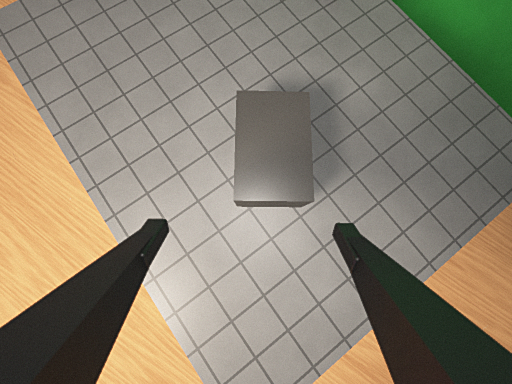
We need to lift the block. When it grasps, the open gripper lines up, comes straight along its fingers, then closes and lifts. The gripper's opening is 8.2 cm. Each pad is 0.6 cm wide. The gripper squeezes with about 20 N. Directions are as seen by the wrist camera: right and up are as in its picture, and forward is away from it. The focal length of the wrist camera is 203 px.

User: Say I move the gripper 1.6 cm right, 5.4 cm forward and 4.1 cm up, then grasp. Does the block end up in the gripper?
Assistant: Yes.

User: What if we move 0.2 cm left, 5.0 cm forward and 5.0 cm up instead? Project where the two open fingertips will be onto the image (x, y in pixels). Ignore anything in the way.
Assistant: [194, 146] and [305, 149]

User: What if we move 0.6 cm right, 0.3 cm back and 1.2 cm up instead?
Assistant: [178, 201] and [348, 205]
